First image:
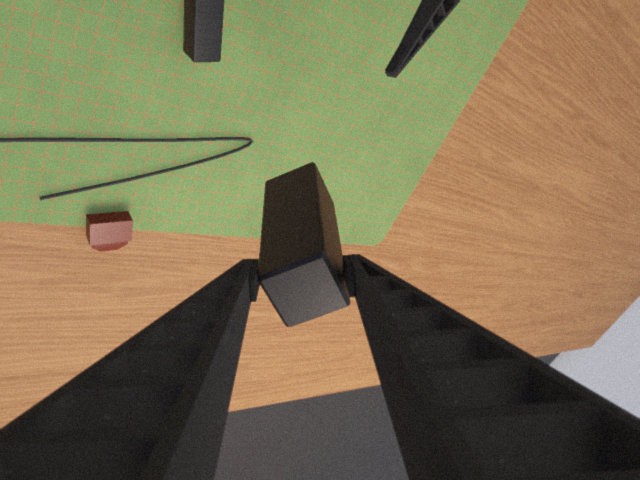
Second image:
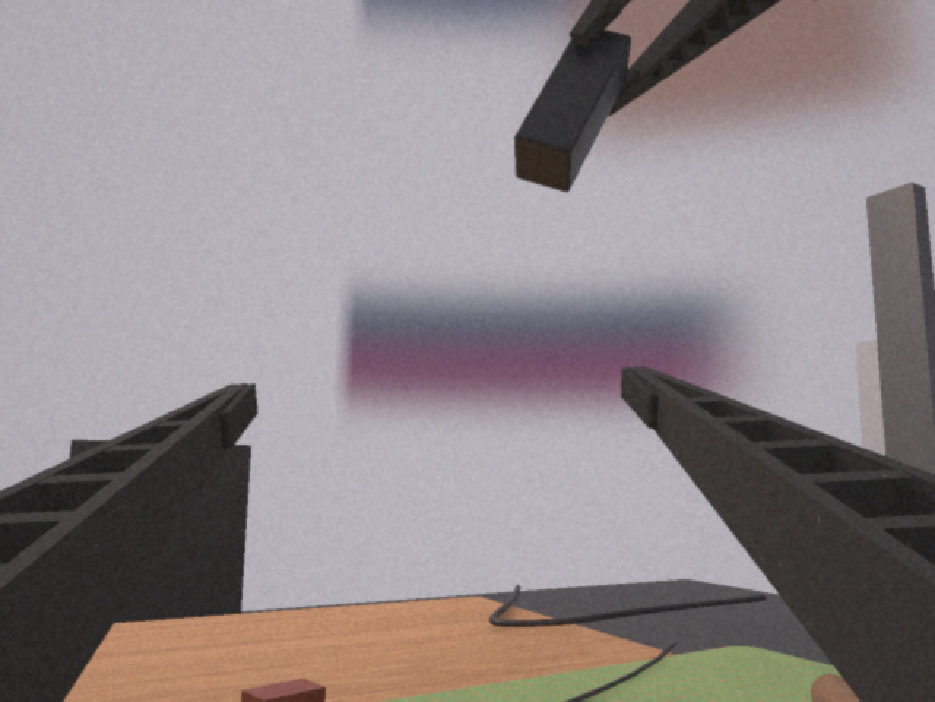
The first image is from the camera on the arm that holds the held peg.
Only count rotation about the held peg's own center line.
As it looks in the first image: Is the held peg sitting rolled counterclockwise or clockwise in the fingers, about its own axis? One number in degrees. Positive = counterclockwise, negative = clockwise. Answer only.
22
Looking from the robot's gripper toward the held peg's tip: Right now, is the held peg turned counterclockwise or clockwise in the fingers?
Counterclockwise
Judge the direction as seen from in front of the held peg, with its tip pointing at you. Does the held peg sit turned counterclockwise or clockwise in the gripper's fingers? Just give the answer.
Clockwise
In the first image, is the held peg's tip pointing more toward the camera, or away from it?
Away
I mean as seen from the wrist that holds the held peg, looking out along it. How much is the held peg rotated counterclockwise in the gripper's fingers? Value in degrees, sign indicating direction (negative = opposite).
22
